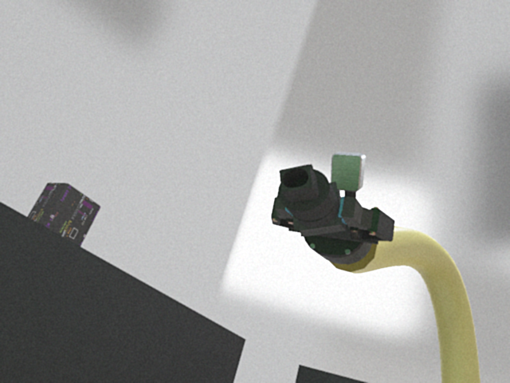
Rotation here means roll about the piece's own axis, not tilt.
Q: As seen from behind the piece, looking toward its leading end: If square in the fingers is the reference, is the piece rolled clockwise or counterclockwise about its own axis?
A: Clockwise

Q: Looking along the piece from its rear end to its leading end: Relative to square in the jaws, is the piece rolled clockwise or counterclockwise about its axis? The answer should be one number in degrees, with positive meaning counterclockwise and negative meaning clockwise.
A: -17.0

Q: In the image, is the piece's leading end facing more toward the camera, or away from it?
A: Toward

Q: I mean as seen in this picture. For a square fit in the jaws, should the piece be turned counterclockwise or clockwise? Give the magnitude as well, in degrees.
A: Clockwise, 17.0 degrees
